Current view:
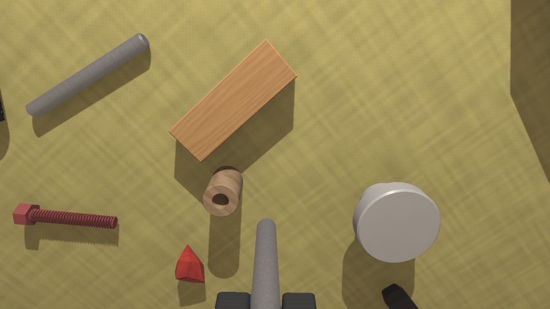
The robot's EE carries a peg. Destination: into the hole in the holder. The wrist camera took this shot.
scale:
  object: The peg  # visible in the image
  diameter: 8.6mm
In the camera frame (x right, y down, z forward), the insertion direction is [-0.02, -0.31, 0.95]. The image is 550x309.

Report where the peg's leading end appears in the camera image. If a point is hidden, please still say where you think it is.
(266, 226)

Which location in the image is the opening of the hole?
(220, 201)

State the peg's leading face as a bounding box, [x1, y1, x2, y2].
[259, 219, 273, 233]

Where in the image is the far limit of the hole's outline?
(219, 208)

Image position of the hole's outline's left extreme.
(212, 199)

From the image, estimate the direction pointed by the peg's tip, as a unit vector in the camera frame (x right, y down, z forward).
[-0.03, -0.20, 0.98]

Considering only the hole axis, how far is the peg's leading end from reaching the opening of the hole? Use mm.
29 mm

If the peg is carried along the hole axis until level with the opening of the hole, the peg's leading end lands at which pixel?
(266, 198)

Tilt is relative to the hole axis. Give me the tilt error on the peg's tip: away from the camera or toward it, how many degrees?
Away from the camera, 7°

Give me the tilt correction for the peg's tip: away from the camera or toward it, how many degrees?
Toward the camera, 7°

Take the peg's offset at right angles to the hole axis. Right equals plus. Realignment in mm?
-24 mm

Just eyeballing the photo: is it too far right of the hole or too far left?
It's too far right.

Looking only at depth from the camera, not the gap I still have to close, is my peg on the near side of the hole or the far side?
It's on the near side.

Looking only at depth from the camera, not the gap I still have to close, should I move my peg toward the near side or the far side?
Toward the far side.
